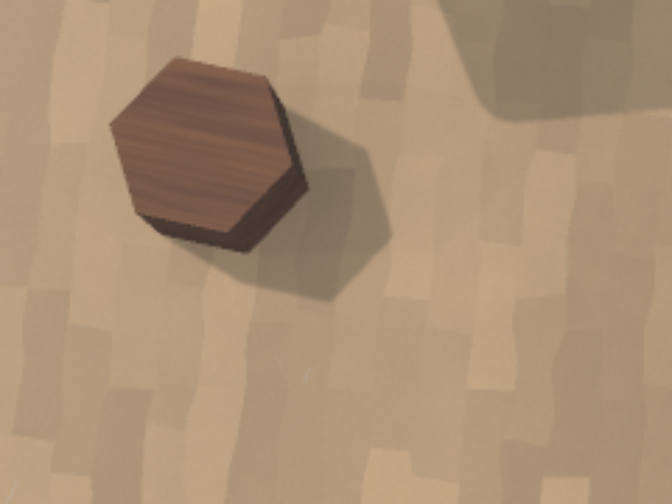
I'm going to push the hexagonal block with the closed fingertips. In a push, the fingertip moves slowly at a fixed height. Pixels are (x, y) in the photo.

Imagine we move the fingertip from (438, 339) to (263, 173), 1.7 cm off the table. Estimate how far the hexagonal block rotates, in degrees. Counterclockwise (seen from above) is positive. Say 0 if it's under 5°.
25
